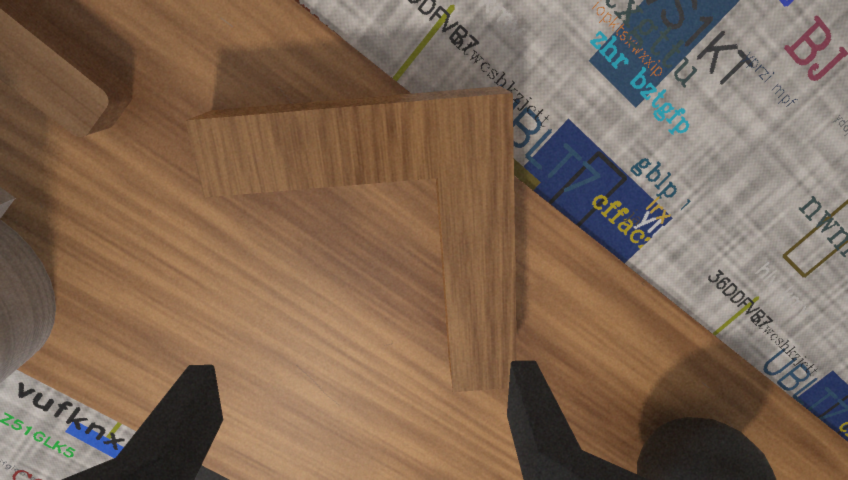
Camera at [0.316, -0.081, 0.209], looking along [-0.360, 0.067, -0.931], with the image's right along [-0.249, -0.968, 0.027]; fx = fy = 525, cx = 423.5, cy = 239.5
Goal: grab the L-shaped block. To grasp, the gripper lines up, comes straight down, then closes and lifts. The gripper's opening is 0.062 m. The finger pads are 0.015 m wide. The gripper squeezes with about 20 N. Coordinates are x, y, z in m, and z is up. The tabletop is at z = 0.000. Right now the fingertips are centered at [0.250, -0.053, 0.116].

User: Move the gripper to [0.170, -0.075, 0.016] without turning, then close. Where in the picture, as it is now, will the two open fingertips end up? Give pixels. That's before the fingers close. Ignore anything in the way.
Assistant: [412, 381] and [552, 379]

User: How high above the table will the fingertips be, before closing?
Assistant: 0.016 m

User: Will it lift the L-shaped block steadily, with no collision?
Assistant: Yes

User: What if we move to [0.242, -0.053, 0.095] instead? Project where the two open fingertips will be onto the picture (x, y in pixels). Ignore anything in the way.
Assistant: [259, 365] and [500, 362]

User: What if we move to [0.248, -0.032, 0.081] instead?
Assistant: [192, 335] and [414, 332]
